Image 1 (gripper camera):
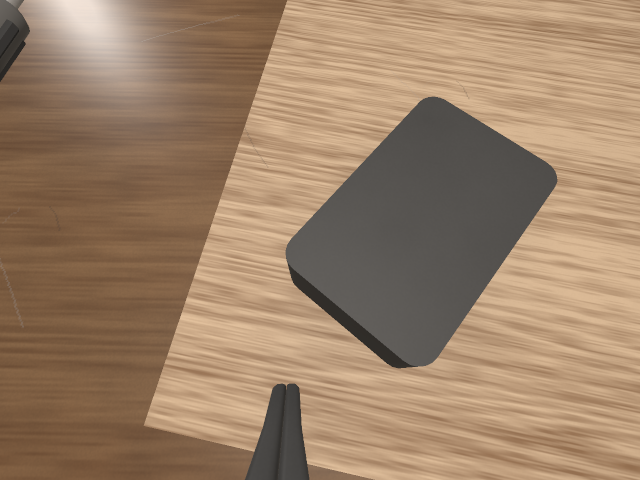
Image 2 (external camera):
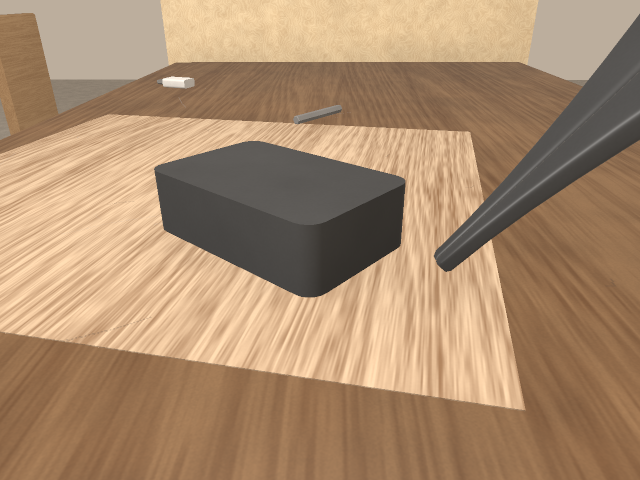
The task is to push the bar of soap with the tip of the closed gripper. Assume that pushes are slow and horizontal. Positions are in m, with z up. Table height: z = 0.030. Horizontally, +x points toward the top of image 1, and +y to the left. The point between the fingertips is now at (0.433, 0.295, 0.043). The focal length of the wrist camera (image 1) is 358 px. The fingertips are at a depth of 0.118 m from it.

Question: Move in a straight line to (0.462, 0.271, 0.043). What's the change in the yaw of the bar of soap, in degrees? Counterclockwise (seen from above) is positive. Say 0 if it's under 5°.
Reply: 0

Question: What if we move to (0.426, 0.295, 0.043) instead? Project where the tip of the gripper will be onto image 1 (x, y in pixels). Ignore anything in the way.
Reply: (285, 409)
